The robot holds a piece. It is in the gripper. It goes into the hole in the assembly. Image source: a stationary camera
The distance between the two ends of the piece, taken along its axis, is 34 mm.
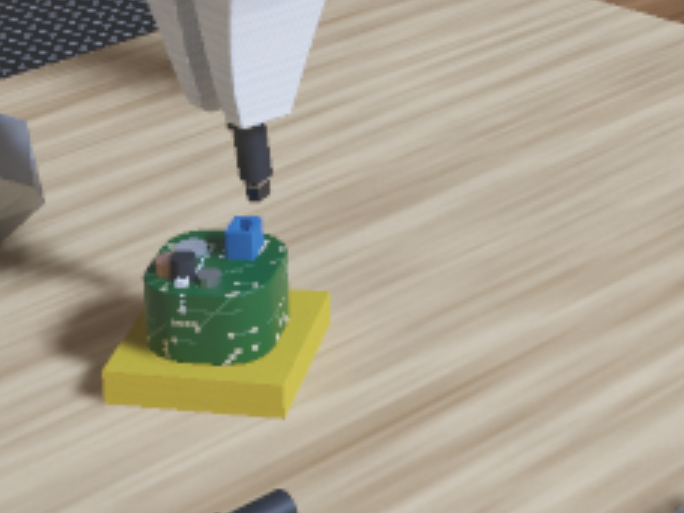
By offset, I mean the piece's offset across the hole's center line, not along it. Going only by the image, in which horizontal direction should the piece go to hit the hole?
Leftward

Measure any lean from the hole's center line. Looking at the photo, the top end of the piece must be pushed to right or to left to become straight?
right

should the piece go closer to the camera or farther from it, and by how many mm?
closer to the camera, 7 mm
